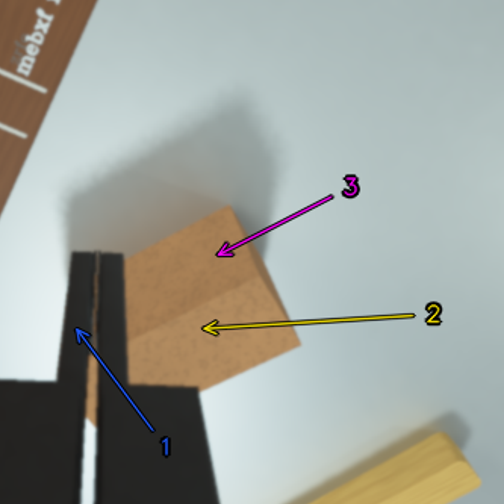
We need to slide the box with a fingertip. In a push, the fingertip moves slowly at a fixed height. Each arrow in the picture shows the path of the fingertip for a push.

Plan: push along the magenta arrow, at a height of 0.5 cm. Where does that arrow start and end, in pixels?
From (331, 196) to (218, 254)

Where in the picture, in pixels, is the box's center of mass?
(169, 314)

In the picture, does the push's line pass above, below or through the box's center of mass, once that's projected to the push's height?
Through it

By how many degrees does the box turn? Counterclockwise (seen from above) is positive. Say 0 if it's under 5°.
0
